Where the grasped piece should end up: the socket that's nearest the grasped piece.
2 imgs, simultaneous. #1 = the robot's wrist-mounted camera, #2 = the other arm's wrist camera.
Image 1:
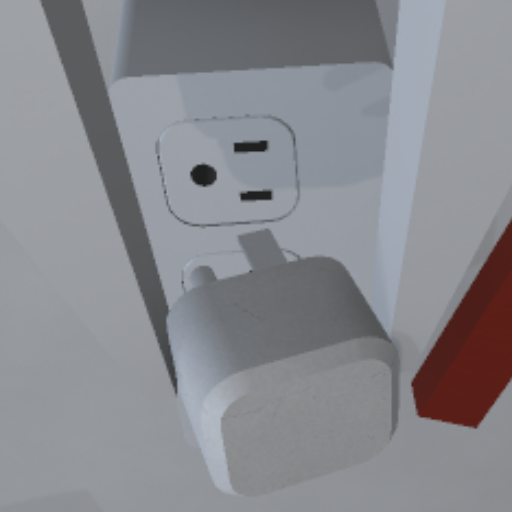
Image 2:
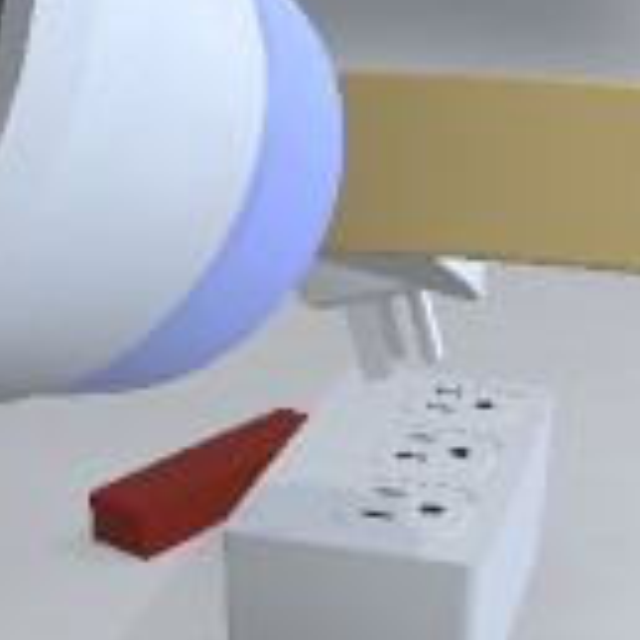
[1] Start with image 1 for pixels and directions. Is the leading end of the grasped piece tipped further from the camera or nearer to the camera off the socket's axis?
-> further
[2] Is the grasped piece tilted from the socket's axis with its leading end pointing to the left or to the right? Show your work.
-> Leading end at (230, 266)
30 mm back along its center line: (279, 367)
If it were straight, that would be at (232, 377)
The difference has a component of 47.6 px to the right
At about 5.82 px/mm, that's 47.6 / 5.82 = 8.2 mm
Its back end leans asin(8.2 / 30) = 16° that way, so its leading end points to the left
Answer: left
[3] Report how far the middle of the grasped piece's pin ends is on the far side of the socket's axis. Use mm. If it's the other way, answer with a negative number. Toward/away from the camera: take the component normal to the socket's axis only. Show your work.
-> Image 1: leading end at (230, 266), socket at (230, 173)
Image 2: leading end at (409, 365), socket at (405, 506)
Let g be the gap along the axis, d the offset away from image 1's camera, and s the offset to the right in image 1
s ≈ -0.3 mm
In image 1 it looks 17.6 mm out along the axis: 0.55 g + 0.83 d = 17.6
In image 2 it looks 31.0 mm out along the axis: 0.9 g + 0.41 d + 0.13 s = 31.0
Solving: g = 35.6 mm, d = -2.4 mm
Answer: -2.4
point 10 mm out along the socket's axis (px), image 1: (231, 200)
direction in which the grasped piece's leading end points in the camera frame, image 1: [-0.38, -0.66, 0.65]
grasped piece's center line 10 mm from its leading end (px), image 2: (398, 322)
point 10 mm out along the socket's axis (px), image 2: (407, 466)
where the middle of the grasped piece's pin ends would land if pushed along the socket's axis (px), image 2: (403, 510)
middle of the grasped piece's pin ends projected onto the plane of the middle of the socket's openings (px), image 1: (228, 164)
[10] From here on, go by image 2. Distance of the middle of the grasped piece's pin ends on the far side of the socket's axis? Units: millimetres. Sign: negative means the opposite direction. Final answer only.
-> -2.3
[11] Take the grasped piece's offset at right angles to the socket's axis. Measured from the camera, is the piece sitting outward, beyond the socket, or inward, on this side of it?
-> Inward
